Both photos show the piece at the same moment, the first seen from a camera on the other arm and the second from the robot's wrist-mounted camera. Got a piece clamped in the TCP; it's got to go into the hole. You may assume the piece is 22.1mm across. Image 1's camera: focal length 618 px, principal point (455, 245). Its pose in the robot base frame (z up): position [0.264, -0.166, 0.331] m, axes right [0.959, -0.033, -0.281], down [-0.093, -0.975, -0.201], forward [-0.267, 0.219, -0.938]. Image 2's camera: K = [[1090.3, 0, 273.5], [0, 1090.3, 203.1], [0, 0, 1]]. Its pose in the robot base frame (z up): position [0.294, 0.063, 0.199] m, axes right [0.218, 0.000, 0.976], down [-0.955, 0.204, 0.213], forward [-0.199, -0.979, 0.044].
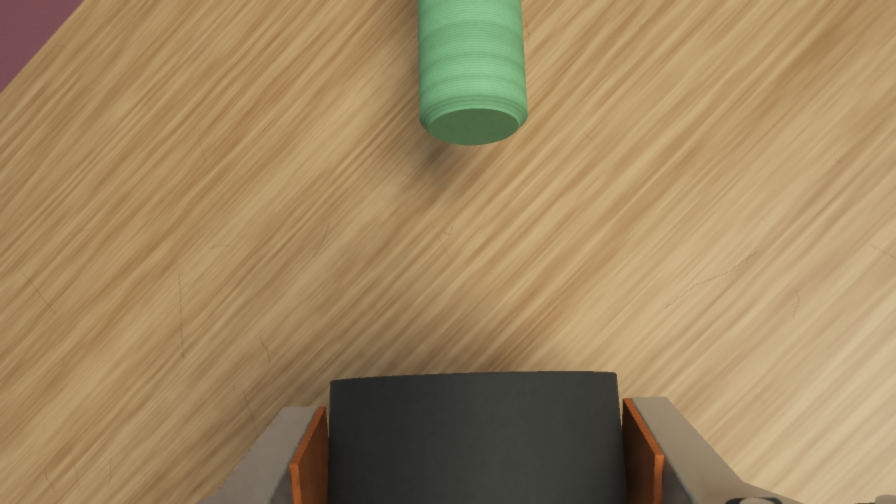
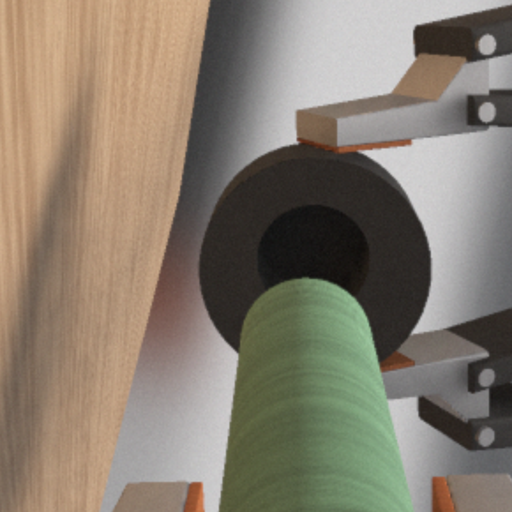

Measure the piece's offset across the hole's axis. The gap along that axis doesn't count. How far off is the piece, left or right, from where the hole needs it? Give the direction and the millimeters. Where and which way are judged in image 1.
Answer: 1 mm left

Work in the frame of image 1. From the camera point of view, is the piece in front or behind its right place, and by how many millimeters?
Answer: Behind, 2 mm

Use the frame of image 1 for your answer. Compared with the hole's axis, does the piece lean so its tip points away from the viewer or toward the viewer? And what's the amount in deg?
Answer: away, 1 degree

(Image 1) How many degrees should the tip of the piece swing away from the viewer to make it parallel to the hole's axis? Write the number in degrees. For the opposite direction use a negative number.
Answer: -1
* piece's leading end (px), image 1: (473, 128)
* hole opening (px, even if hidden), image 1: (487, 377)
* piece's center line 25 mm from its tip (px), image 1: (469, 18)
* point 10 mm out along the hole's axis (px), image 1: (485, 322)
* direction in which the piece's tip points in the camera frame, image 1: [0.03, 0.97, -0.23]
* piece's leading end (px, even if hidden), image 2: (305, 337)
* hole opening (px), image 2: (313, 260)
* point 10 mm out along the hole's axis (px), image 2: (314, 272)
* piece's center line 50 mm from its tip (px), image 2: (312, 463)
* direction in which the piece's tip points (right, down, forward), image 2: [0.01, -0.20, 0.98]
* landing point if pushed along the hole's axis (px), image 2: (304, 263)
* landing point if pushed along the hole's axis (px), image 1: (483, 378)
